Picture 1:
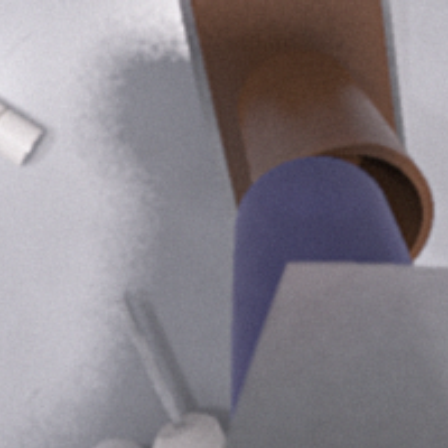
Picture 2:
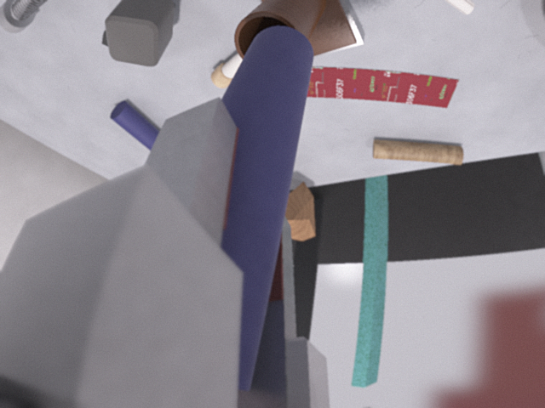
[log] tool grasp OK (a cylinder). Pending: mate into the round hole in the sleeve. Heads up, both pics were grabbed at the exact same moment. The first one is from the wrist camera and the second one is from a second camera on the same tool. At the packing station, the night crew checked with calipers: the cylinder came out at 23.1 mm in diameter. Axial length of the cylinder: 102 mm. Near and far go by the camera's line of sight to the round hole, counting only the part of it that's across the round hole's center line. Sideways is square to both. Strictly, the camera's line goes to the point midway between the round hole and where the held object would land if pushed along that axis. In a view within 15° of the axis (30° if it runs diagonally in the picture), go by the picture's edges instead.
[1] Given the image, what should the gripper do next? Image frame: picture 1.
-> Swing the cylinder's tail end 3° right and 5° away from the camera, pivoting on its leading end. Move the cylinder 5.9 mm right and 5.2 mm away from the camera. Then push it straight in.
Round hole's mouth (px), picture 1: (351, 223)
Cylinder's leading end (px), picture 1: (312, 230)
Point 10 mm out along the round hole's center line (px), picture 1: (363, 250)
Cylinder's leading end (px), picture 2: (281, 54)
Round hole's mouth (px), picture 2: (267, 44)
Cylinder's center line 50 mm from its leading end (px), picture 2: (249, 149)
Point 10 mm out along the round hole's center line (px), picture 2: (259, 54)
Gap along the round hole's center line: 7.5 mm
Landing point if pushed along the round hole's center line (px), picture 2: (286, 46)
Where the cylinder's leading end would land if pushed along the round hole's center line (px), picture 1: (305, 210)
